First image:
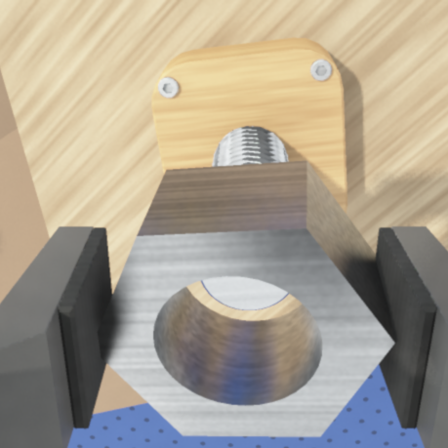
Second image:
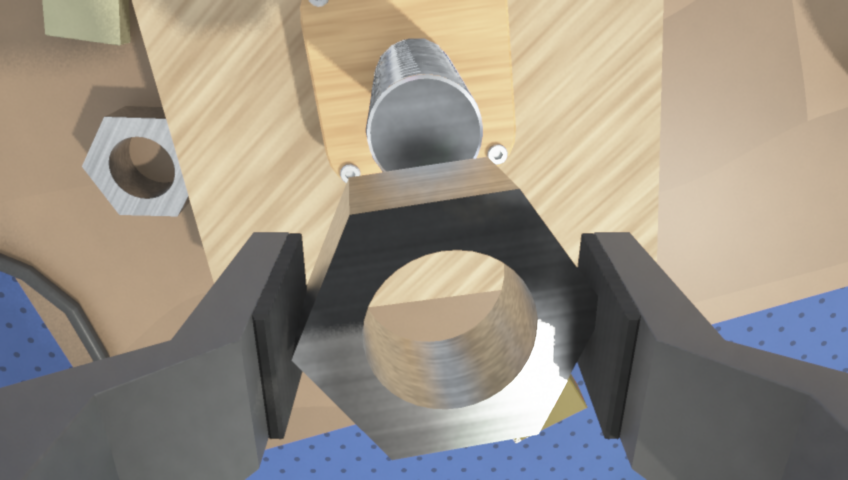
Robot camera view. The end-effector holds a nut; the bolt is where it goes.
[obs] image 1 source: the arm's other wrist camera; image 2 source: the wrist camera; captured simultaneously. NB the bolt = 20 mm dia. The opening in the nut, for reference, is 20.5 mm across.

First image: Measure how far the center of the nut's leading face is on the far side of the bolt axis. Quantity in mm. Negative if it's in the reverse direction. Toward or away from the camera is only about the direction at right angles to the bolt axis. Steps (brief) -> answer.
The first image: leading end at [248, 265], bolt at [248, 270]
The second image: leading end at [432, 276], bolt at [425, 134]
Let g be the gap along the axis, d the offset away from the first image's camera, and s the offset to the right in the first image
s ≈ 0.0 mm
In the first image it looks -0.7 mm out along the axis: 0.52 g + 0.85 d = -0.7
In the second image it looks 19.6 mm out along the axis: 0.24 g - 0.95 d - 0.17 s = 19.6
Solving: g = 22.9 mm, d = -14.8 mm
=> -14.8
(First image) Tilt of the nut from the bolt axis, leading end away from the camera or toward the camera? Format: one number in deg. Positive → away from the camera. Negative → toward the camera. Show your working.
If it were straight, the nut would be seen about 31° from end-on
It's seen about 35° from end-on
Its tail end leans 35 - 31 = 4° away from the camera, so its leading end points toward the camera
=> -4
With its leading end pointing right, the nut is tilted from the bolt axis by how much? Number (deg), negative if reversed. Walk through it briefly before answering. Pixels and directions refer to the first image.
Leading end at [248, 265]
10 mm back along its center line: [242, 309]
If it were straight, that would be at [247, 305]
The difference has a component of 5.5 px left
At about 7.72 px/mm, that's 5.5 / 7.72 = 0.7 mm
Its tail end leans asin(0.7 / 10) = 4° that way, so its leading end points right
=> 4
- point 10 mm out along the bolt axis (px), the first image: [247, 300]
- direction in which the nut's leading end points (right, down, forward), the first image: [0.11, -0.53, 0.84]
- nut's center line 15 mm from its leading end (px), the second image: [449, 325]
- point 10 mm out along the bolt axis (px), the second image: [428, 150]
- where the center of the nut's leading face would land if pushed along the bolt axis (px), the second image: [425, 217]
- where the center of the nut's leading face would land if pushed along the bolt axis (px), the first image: [249, 198]
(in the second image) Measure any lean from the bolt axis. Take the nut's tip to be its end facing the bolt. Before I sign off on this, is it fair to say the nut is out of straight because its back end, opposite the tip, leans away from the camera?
No
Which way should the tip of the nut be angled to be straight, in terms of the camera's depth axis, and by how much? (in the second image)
Toward the camera, 3°
